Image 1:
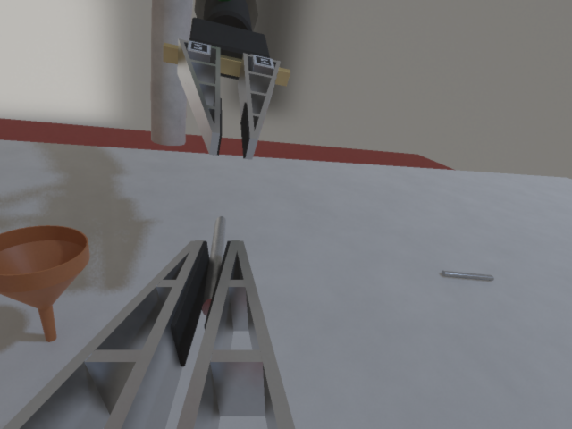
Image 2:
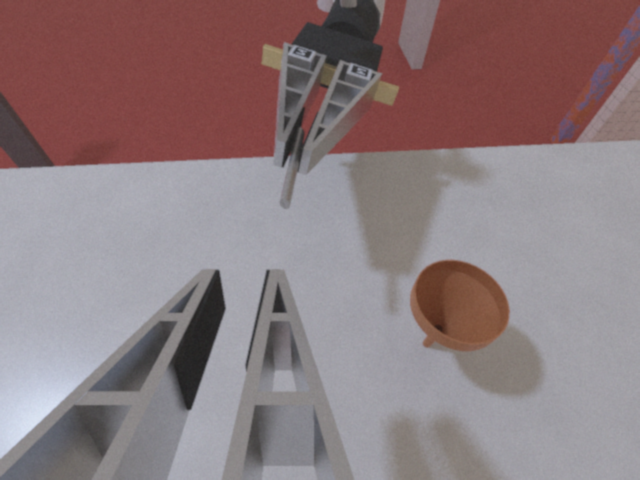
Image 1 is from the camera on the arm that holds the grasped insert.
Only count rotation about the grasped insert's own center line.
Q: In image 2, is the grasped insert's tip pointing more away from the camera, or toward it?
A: toward
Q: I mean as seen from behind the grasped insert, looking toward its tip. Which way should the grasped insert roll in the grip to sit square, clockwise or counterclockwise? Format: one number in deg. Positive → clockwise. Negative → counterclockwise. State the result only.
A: -21
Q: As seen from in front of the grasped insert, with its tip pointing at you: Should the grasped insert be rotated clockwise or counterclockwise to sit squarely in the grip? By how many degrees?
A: 21° clockwise
